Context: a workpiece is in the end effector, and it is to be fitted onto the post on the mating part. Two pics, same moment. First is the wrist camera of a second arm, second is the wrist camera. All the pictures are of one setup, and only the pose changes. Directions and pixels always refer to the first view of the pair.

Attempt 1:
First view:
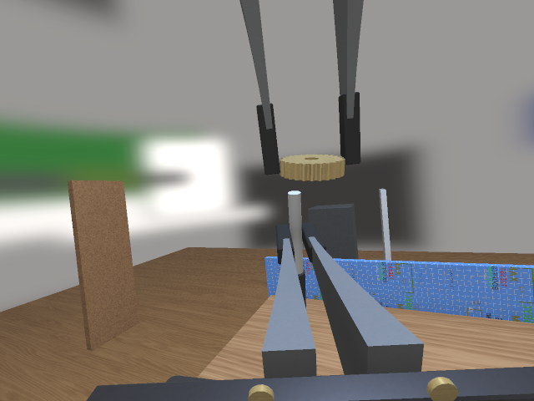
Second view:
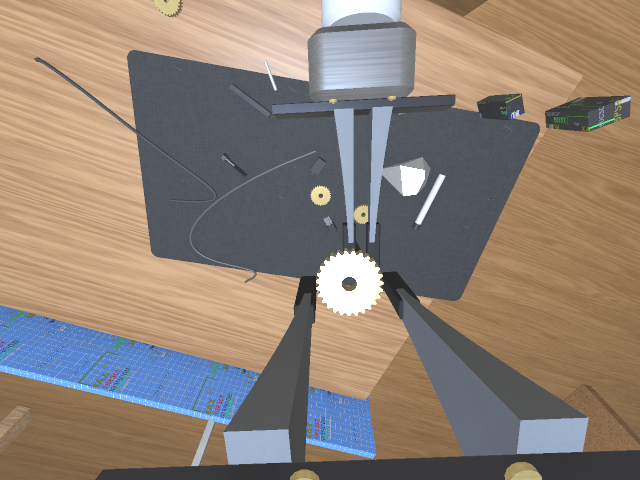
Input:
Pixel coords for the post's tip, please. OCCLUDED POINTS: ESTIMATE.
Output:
[294, 192]

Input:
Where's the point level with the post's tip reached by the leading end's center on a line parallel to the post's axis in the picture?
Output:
[311, 191]

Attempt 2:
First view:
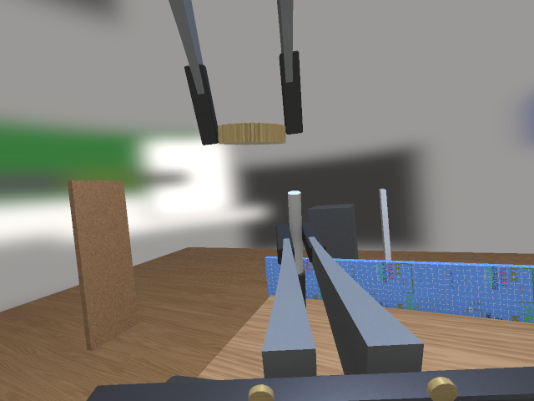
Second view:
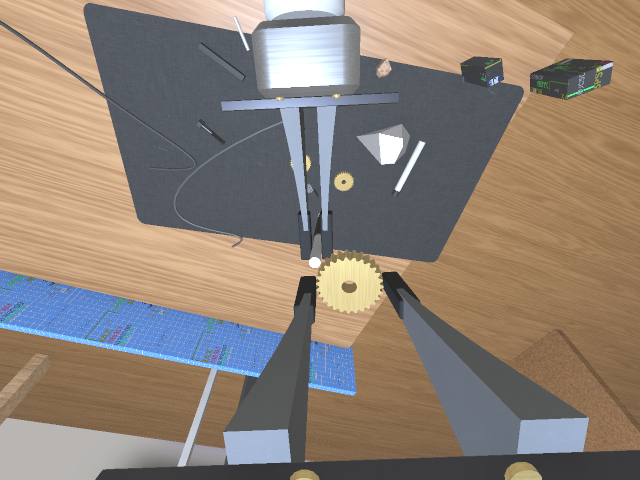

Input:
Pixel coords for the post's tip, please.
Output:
[294, 192]

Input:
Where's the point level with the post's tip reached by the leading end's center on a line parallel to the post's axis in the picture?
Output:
[257, 196]
